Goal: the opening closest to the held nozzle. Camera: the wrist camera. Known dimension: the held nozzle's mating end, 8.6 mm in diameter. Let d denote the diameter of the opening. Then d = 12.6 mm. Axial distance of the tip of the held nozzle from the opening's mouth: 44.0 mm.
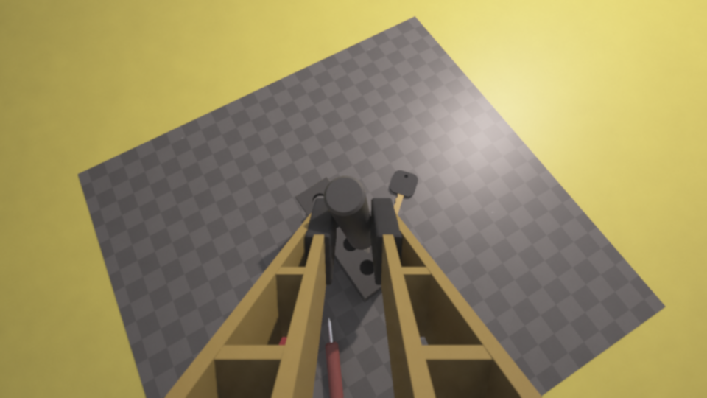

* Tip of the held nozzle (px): (367, 251)
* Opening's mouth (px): (367, 267)
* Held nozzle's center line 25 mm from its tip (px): (365, 245)
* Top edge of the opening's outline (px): (367, 259)
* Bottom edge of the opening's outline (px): (367, 275)
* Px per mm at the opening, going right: 1.3
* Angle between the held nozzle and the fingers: 40°
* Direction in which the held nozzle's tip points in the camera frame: [0.10, 0.30, 0.95]
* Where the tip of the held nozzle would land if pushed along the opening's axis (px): (367, 262)
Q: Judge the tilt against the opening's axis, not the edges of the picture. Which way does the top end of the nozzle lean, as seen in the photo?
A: Left
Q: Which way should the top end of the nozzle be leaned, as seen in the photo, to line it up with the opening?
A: Right
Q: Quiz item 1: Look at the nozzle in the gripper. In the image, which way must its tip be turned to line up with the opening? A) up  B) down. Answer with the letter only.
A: B
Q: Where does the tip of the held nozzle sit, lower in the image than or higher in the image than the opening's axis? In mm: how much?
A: 3.9 mm higher
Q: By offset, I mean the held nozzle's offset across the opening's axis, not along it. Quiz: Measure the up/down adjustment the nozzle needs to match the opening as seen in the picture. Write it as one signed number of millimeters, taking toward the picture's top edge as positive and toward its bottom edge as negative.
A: -3.9 mm
